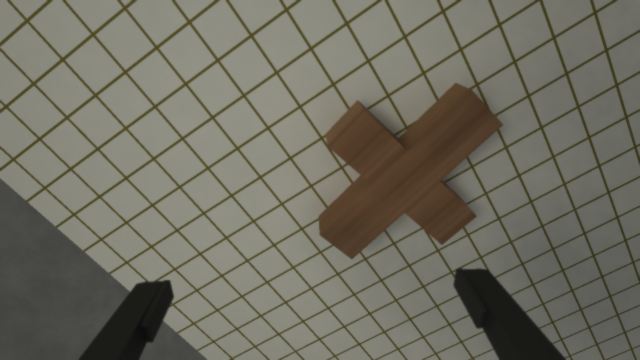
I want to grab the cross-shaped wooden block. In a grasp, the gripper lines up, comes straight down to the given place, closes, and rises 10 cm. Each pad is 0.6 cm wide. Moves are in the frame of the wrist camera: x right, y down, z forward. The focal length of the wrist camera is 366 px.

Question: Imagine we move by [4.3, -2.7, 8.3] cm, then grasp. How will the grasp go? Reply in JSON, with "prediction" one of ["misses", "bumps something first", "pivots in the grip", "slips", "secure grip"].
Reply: {"prediction": "secure grip"}

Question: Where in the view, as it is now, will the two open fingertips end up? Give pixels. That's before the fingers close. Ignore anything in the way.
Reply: [321, 186] and [478, 181]

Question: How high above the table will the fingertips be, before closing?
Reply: 1.7 cm

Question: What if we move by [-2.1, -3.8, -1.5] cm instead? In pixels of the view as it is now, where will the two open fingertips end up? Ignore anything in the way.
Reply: [65, 152] and [393, 142]
